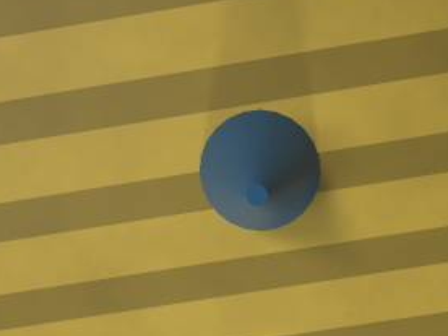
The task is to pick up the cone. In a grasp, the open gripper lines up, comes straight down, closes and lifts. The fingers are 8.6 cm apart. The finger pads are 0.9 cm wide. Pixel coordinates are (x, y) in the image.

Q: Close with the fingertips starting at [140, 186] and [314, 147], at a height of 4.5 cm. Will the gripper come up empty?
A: Yes
